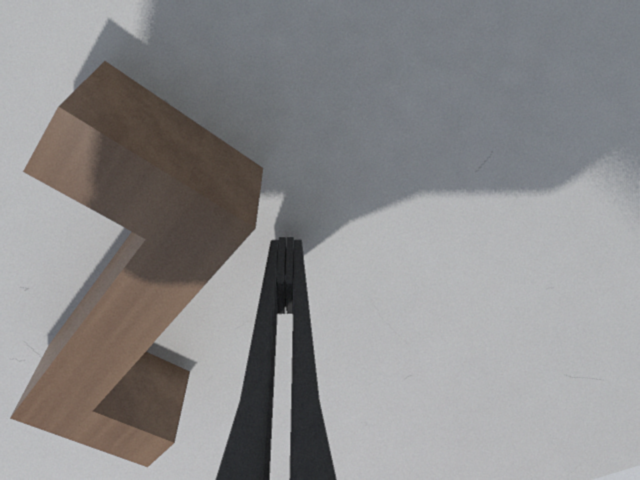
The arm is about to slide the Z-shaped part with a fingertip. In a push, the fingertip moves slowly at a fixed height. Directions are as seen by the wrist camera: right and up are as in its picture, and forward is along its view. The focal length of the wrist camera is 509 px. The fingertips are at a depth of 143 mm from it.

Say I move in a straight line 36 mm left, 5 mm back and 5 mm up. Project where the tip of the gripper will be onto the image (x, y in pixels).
(151, 234)

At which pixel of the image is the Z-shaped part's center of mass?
(130, 299)

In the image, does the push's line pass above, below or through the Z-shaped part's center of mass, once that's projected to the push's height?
Above it

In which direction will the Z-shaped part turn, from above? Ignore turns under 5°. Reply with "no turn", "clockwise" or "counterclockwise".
counterclockwise

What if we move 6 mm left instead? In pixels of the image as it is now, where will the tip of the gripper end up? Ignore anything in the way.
(263, 252)
